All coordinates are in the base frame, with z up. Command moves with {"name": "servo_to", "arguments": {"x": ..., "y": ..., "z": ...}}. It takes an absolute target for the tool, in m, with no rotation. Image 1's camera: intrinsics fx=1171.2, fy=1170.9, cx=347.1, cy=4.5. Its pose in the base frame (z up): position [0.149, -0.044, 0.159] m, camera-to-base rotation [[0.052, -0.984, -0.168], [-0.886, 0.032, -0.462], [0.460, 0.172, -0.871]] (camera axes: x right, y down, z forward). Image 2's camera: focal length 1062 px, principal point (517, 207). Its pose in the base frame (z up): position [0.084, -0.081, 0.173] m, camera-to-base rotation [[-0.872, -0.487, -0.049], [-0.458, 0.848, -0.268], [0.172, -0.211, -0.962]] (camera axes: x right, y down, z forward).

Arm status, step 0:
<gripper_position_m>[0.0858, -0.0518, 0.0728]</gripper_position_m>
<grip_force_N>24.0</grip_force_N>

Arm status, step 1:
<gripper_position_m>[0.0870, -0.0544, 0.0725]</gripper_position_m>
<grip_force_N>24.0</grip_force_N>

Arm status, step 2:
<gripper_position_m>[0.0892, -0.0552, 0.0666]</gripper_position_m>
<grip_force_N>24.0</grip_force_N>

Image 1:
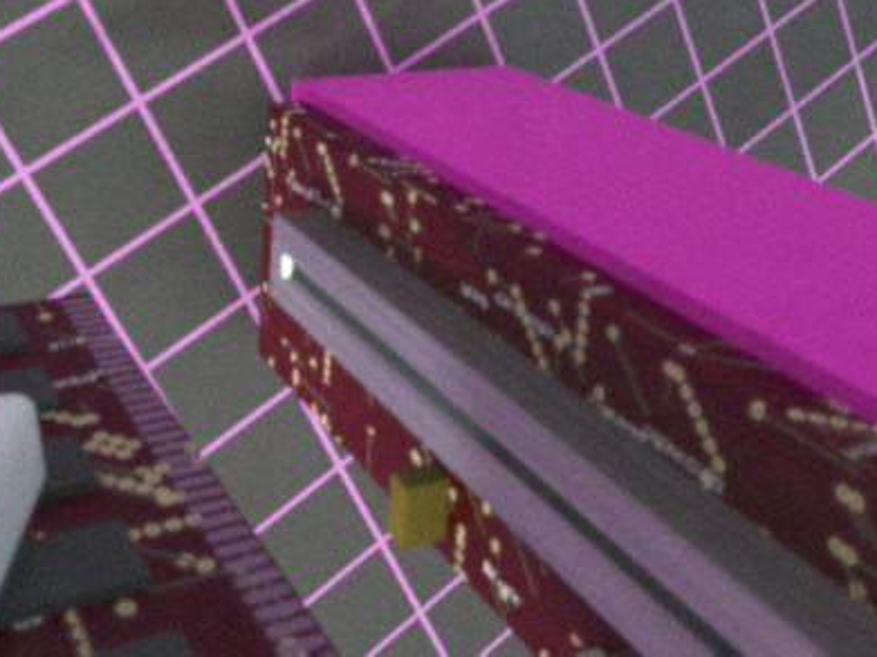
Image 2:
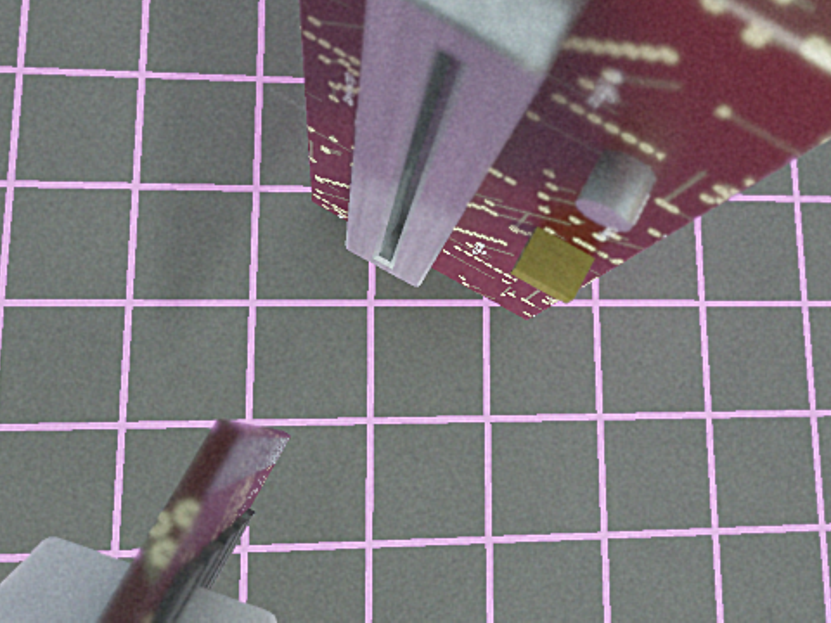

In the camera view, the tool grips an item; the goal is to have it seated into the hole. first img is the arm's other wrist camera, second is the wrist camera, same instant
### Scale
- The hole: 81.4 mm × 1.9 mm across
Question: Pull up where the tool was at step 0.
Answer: [0.0858, -0.0518, 0.0728]
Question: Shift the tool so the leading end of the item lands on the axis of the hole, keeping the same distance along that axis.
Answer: {"name": "servo_to", "arguments": {"x": 0.0892, "y": -0.0552, "z": 0.0666}}
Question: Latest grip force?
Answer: 24.0 N
